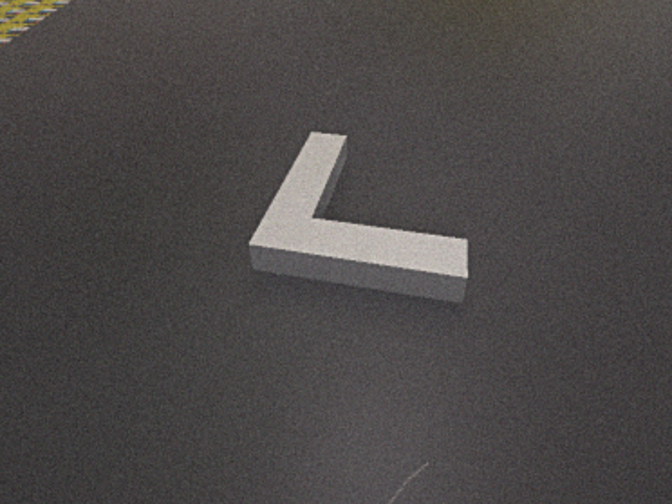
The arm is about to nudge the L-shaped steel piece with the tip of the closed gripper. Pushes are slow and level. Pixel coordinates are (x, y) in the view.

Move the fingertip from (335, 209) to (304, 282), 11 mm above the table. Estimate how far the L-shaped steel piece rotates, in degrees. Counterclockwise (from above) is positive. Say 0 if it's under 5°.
0
